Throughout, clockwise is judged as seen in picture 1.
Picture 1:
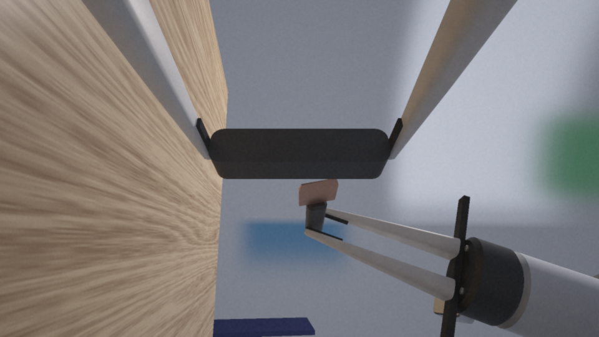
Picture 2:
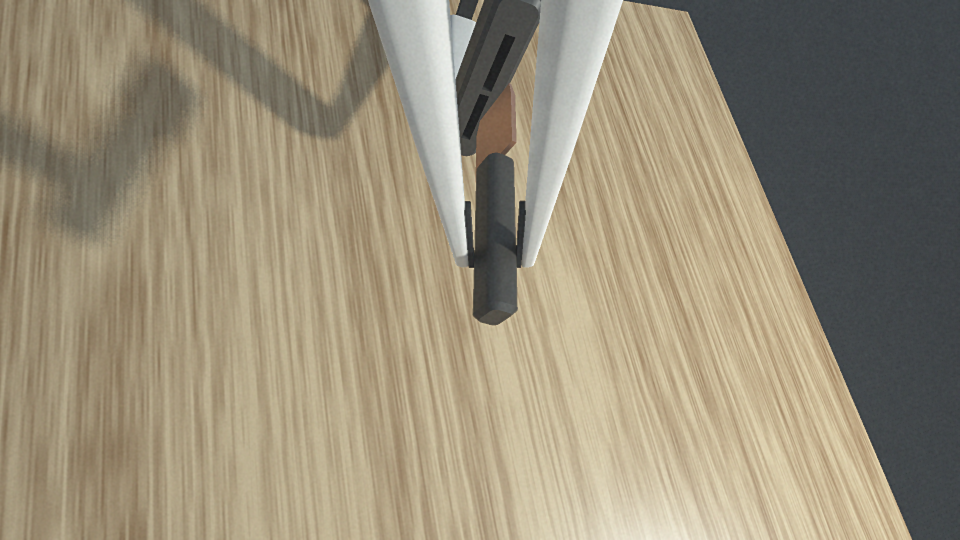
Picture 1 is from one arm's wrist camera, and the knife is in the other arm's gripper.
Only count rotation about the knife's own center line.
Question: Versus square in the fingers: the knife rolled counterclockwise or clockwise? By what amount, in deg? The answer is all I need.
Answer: counterclockwise, 32°
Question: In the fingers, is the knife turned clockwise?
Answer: no
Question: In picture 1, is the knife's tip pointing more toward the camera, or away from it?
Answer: toward
